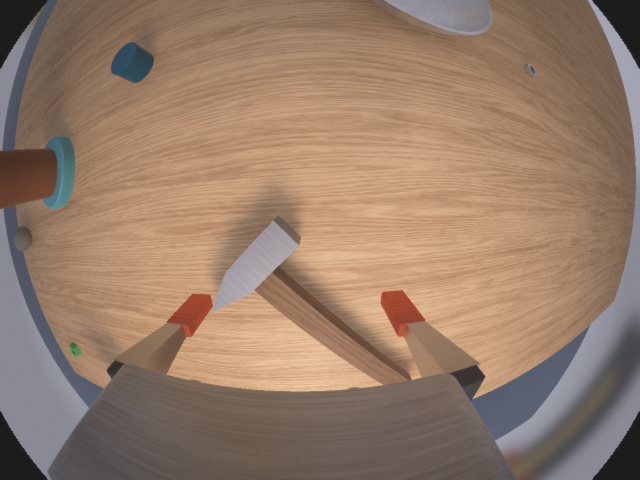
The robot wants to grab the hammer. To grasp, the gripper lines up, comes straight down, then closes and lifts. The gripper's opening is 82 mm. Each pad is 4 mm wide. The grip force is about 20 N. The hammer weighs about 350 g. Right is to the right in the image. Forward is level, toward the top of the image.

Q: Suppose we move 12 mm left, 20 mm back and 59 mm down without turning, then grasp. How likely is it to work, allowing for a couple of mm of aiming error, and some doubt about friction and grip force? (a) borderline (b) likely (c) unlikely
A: c
